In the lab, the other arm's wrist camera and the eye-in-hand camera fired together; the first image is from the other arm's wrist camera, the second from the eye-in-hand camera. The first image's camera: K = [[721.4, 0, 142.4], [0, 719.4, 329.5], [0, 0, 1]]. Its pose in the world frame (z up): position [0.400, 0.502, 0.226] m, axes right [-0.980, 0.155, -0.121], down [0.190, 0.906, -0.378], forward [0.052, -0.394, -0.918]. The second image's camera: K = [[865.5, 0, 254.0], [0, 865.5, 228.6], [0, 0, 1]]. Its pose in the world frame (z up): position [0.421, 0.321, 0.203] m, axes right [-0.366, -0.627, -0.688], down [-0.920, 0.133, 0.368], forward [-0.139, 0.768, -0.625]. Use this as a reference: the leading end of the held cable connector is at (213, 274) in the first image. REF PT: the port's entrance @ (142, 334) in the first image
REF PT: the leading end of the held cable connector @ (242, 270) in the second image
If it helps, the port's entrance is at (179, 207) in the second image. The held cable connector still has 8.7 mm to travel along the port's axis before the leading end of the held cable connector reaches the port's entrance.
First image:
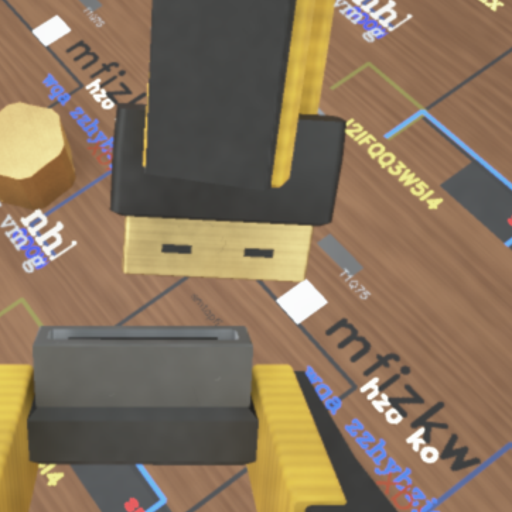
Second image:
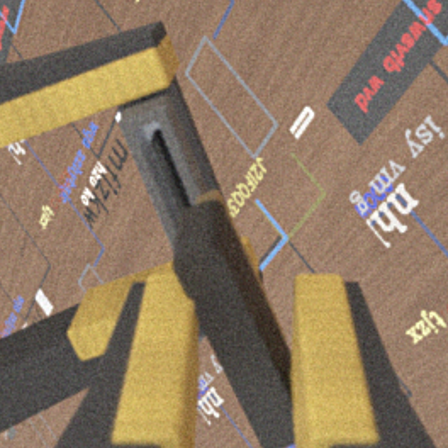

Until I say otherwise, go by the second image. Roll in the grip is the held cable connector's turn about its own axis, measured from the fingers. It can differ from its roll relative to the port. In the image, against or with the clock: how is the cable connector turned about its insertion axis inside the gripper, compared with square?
against the clock
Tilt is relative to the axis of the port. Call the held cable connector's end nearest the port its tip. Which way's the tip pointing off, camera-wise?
Toward the camera.
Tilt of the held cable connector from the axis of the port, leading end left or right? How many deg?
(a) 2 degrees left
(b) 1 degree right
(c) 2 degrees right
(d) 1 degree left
c
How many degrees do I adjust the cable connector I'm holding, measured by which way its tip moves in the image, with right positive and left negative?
-2°
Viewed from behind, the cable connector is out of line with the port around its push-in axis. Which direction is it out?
Counterclockwise
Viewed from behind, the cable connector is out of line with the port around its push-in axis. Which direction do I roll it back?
Clockwise
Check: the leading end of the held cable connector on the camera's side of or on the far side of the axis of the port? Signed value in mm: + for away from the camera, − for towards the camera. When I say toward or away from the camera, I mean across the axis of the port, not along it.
8.9
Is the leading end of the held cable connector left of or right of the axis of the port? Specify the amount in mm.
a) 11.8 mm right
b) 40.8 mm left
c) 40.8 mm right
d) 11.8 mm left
a
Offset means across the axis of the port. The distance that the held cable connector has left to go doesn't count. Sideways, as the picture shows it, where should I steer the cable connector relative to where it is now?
Further left
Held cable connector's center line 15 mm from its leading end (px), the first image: (222, 192)
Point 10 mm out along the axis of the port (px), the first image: (142, 279)
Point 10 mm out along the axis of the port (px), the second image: (177, 224)
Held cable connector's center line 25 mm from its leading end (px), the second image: (242, 343)
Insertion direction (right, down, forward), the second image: [-0.04, -0.34, 0.94]
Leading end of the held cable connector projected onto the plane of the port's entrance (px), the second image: (241, 252)
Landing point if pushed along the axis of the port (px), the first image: (211, 319)
